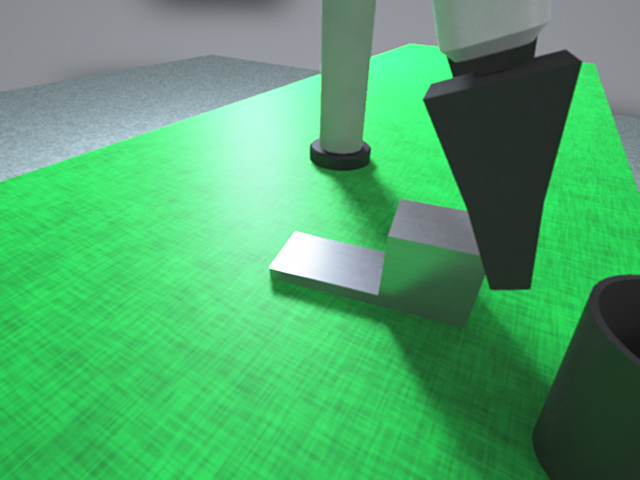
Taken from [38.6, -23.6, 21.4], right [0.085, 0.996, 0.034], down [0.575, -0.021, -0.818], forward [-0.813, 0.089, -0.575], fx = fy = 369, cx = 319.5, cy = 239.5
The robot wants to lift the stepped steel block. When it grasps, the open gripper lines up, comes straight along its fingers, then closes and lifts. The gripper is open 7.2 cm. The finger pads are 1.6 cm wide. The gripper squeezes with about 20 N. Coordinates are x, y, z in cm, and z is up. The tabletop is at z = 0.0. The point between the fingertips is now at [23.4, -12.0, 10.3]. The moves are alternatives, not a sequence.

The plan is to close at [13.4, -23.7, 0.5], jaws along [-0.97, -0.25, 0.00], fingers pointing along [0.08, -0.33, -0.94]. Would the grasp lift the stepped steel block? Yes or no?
No

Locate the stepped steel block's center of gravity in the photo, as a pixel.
[411, 261]

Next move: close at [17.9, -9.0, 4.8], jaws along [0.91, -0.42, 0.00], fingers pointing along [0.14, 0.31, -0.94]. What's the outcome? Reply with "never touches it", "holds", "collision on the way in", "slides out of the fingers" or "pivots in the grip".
pivots in the grip
